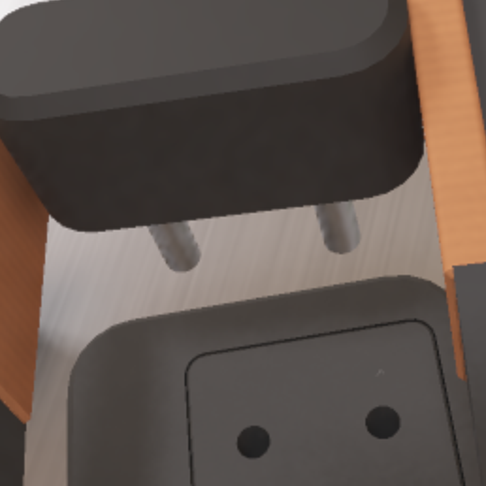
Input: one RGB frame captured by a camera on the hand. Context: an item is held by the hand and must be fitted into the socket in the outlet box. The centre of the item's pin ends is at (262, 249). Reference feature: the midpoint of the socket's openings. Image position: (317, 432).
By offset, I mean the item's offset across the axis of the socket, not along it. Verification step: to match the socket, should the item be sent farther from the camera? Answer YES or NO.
NO

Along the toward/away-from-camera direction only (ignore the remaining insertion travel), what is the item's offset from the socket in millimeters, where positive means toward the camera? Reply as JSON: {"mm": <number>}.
{"mm": -6}

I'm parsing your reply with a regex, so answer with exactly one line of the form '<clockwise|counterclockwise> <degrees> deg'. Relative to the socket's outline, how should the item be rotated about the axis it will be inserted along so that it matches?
counterclockwise 3.6 deg

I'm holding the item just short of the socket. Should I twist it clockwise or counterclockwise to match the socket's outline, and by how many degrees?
Counterclockwise, 3.6 degrees.

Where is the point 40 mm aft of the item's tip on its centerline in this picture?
(179, 30)

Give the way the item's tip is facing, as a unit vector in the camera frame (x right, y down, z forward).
[0.22, 0.56, 0.80]

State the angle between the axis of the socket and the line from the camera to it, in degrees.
22.4 deg

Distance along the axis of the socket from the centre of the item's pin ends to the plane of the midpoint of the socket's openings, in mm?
42 mm

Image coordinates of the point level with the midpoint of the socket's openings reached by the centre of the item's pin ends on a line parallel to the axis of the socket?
(317, 390)
